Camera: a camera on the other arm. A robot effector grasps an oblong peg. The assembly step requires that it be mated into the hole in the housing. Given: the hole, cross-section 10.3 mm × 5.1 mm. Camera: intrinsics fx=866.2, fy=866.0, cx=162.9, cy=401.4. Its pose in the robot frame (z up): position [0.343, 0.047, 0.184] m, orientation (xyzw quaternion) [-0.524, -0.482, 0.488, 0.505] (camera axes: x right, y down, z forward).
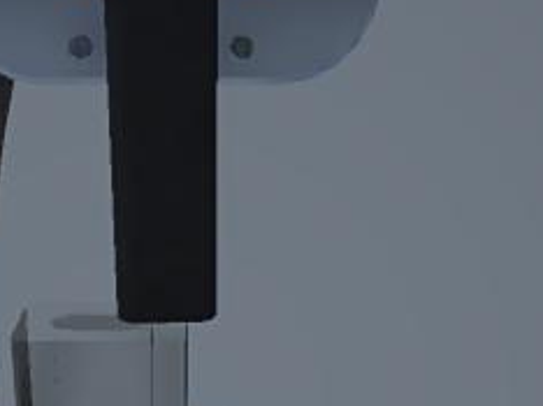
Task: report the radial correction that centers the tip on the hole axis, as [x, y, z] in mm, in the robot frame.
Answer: [-6.0, -6.2, 2.6]
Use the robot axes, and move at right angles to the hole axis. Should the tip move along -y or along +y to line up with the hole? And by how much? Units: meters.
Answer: 0.0062 m -y
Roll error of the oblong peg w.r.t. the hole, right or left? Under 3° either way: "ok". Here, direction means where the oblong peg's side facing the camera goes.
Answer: ok
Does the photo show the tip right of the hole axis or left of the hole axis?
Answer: right
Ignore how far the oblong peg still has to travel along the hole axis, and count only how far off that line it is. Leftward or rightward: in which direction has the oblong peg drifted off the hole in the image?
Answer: Rightward
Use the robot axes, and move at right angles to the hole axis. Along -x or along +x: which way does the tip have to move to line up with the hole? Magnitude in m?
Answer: 0.0060 m -x
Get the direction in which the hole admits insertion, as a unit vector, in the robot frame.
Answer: [-0.39, 0.00, -0.92]
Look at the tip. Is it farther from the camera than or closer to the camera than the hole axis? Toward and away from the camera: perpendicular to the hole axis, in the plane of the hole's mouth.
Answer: closer
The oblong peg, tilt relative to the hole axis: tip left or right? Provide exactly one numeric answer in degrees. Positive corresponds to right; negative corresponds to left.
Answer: 1
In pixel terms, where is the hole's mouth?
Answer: (102, 321)
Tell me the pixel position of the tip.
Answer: (167, 317)
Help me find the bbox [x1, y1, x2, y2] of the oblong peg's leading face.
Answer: [117, 310, 216, 324]
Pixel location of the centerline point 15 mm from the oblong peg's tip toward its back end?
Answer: (163, 154)
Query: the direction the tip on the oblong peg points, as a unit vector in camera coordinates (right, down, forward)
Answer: [0.02, 0.93, 0.37]
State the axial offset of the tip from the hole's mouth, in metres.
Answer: 0.0025
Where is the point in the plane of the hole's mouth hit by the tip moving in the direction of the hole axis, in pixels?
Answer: (167, 341)
